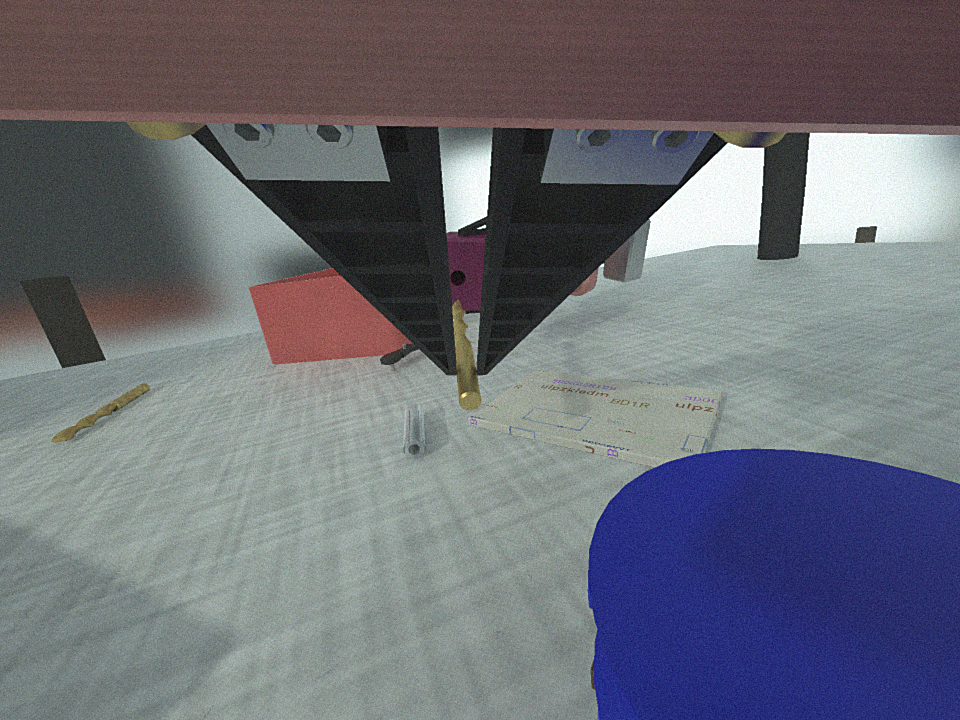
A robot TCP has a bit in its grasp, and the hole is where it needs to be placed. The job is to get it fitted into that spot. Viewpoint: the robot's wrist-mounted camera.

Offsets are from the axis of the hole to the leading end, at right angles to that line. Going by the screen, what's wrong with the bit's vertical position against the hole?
It's low
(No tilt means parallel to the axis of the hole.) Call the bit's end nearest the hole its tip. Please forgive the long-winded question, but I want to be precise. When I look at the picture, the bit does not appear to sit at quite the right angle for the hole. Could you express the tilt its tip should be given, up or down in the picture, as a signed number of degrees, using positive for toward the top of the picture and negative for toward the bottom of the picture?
-3°
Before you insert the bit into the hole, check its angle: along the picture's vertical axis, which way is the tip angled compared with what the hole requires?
Up
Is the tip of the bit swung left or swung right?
It's swung left.
